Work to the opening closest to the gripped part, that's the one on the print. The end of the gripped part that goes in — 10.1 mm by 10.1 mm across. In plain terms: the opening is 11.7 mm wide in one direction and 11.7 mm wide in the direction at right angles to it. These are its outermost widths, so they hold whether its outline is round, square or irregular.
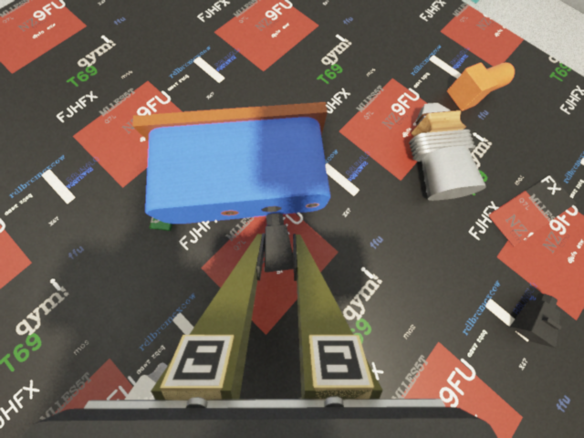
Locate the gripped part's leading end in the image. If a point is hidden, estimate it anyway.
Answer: [274, 214]
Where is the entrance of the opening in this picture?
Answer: [271, 209]
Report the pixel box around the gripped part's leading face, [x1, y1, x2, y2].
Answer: [266, 213, 282, 216]
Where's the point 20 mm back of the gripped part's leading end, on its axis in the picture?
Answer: [277, 247]
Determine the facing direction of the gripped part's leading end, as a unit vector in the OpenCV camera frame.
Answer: [-0.10, -0.99, 0.13]
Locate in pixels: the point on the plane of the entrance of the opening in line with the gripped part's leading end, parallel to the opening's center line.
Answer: [274, 212]
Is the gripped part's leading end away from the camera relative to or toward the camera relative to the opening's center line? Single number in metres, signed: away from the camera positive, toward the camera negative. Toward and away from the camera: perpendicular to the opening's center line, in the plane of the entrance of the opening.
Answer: 0.0080
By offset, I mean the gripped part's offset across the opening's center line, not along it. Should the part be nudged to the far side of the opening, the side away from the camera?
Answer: No
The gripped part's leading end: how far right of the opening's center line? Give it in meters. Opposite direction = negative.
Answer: 0.0014
